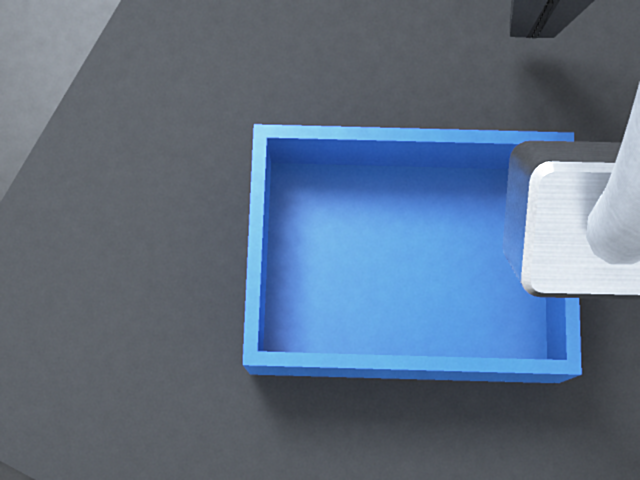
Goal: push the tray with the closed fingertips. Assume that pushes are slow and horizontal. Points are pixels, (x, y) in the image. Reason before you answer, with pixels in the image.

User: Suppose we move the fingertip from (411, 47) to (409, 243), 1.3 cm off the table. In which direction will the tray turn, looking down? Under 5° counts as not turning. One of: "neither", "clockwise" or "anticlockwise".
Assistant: Center of mass: (407, 258)
The line of the push goes through the center of mass.
That leaves almost no lever to turn it.
Answer: neither
